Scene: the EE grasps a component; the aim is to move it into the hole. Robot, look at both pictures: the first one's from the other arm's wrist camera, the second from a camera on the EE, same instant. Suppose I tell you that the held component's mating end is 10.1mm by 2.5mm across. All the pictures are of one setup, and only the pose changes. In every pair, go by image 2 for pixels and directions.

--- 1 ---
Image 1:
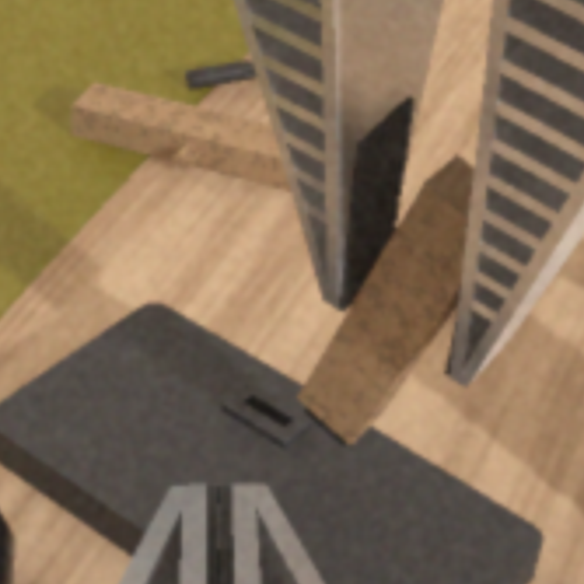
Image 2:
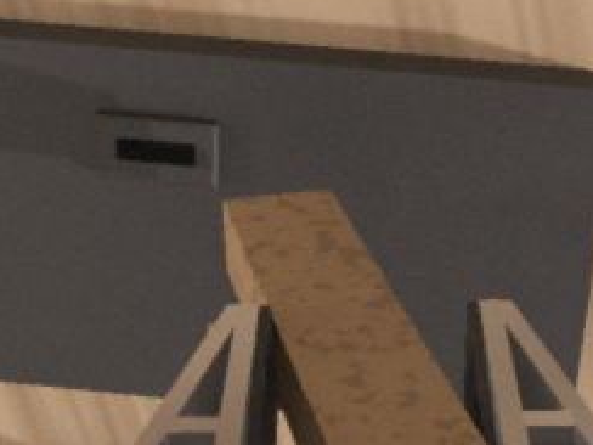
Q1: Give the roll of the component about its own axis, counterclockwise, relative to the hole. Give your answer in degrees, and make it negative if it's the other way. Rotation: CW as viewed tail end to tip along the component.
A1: +4
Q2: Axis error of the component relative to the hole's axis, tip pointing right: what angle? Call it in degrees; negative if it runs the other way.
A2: -21
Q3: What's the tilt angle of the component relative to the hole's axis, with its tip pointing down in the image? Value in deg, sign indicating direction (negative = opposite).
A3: -3
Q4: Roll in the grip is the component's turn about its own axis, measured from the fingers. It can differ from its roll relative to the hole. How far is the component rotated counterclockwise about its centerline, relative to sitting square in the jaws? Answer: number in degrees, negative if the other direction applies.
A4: 0
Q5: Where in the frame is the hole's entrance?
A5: (155, 152)
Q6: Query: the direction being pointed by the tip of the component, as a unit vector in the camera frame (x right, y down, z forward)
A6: [-0.25, -0.50, 0.83]

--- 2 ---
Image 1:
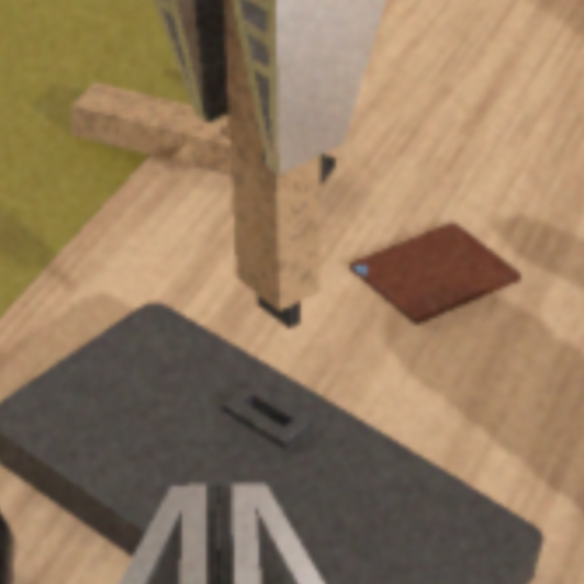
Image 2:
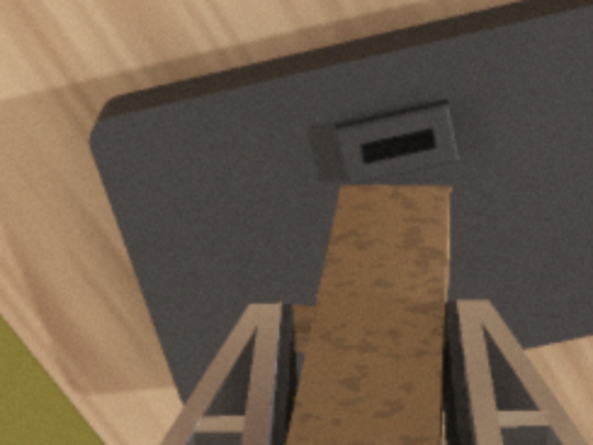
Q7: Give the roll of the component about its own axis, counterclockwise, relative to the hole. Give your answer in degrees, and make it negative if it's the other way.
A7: -12
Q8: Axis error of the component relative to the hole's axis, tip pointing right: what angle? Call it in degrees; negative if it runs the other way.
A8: +4
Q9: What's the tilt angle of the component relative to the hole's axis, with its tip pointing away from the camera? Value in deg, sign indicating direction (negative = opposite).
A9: 0
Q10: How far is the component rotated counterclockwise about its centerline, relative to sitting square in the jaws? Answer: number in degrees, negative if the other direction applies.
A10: 0
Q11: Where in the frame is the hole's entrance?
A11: (397, 146)
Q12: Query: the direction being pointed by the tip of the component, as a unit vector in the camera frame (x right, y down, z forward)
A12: [0.06, -0.54, 0.84]

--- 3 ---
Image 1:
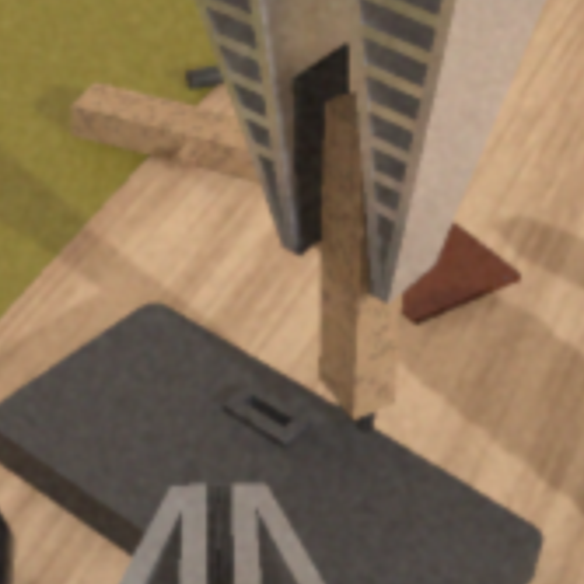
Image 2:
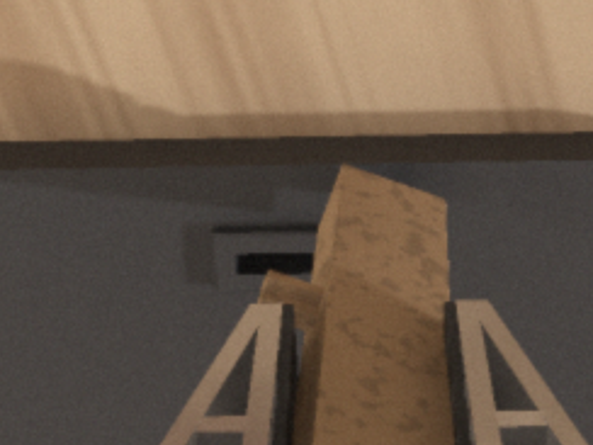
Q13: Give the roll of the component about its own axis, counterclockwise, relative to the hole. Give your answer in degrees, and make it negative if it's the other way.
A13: -21
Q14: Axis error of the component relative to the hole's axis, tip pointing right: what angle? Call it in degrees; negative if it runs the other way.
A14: +2
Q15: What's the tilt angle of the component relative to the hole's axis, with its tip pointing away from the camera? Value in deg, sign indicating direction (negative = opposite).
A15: -2
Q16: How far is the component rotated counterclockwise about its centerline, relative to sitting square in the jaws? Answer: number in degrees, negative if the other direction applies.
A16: -21
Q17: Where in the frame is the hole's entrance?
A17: (276, 263)
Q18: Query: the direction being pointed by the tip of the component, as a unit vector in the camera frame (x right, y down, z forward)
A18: [0.02, -0.56, 0.83]

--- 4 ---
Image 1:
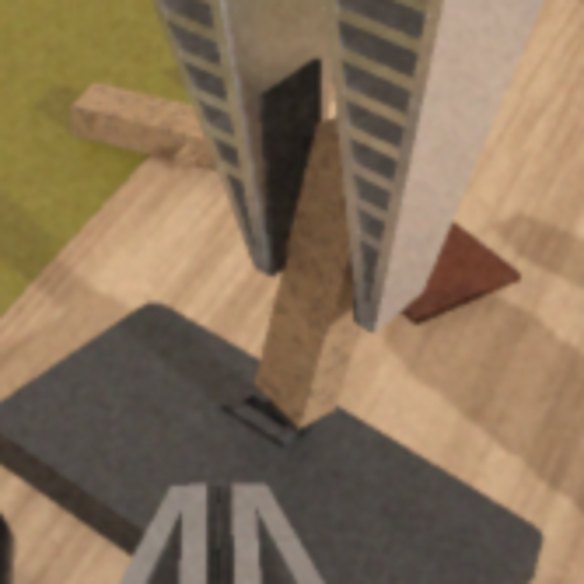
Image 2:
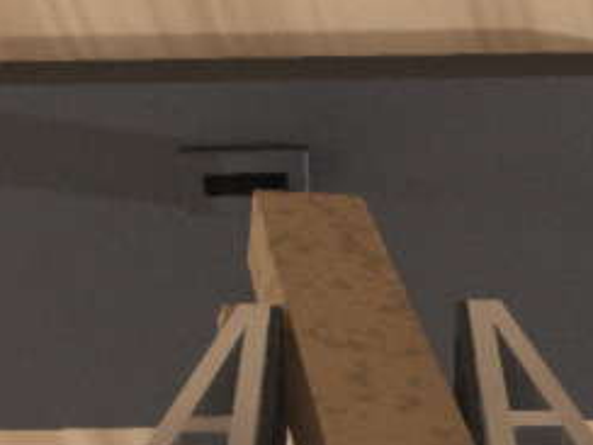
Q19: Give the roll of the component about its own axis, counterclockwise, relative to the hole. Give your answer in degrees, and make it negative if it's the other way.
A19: -8
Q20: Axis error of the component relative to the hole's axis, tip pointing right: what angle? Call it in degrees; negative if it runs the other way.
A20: -9
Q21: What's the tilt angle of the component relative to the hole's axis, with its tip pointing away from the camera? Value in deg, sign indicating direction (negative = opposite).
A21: +2
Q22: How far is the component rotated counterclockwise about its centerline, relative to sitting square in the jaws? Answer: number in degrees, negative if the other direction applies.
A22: -8
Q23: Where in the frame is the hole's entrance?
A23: (245, 184)
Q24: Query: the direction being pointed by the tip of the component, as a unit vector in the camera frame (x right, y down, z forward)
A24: [-0.18, -0.51, 0.84]

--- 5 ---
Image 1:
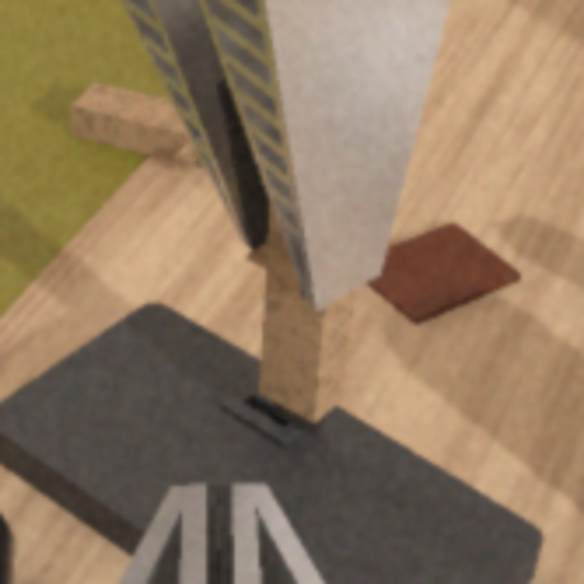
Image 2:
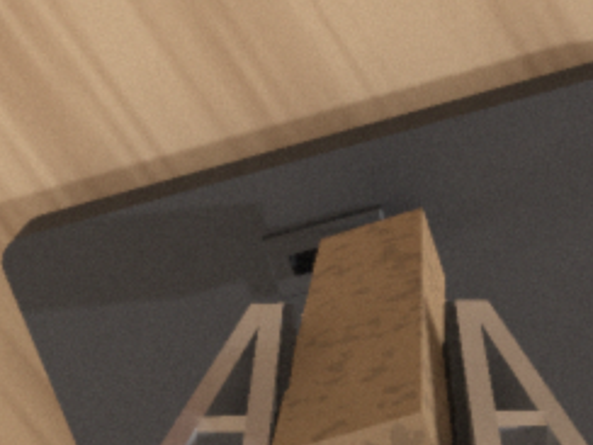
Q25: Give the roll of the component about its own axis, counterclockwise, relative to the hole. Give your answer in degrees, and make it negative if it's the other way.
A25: +2
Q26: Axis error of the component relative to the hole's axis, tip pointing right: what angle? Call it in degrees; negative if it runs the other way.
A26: +1
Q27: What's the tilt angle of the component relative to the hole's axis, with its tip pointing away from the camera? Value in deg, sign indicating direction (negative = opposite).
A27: +1
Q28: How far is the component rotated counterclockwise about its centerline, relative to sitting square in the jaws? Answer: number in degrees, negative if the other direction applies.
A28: +17
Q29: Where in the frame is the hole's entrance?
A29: (330, 255)
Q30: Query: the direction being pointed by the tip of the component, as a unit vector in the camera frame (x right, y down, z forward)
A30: [0.03, -0.41, 0.91]
